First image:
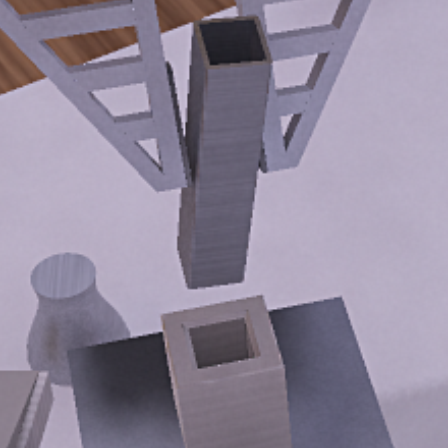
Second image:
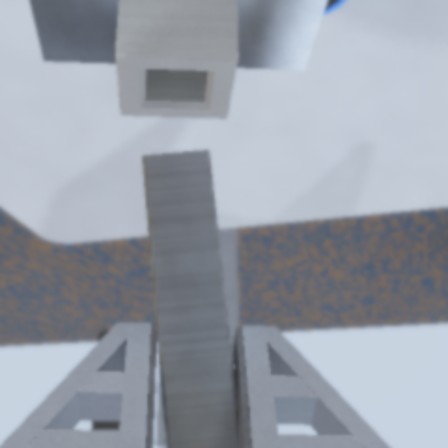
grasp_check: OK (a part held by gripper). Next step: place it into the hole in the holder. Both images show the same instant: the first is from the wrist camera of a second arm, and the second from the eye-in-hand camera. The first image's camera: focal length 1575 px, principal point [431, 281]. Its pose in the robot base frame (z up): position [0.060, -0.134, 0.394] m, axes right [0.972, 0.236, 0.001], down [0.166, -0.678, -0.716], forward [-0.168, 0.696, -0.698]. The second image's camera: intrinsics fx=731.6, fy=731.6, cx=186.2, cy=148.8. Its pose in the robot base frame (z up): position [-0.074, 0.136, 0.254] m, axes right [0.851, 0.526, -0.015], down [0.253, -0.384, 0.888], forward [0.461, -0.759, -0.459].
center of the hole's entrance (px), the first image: [220, 339]
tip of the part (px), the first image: [210, 263]
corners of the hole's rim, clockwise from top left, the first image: [187, 325], [243, 313], [254, 353], [197, 365]
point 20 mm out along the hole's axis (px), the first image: [210, 258]
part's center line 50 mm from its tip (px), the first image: [230, 64]
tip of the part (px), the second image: [175, 160]
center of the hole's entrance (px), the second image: [175, 90]
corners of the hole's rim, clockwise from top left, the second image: [143, 71], [208, 74], [204, 107], [144, 105]
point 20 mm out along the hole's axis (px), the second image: [172, 201]
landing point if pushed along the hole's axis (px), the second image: [177, 77]
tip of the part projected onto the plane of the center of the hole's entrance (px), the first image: [218, 323]
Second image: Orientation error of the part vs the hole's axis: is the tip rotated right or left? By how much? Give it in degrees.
left, 7°
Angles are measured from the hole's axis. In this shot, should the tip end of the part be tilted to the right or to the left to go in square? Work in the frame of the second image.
It should be tilted to the right.
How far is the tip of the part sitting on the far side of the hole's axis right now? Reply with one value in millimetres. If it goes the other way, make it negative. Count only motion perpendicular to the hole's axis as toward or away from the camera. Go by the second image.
-4.0
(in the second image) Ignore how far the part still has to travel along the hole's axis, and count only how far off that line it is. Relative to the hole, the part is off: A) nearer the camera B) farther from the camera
A
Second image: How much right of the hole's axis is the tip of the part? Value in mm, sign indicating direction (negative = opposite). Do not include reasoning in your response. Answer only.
0.3
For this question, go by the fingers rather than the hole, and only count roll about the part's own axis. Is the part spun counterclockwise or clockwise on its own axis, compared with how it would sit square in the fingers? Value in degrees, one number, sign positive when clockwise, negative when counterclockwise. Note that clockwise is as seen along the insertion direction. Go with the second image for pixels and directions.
-1
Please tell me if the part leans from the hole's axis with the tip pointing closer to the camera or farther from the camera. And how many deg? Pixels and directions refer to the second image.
closer, 12°
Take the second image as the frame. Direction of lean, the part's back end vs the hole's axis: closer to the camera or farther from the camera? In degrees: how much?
farther, 12°
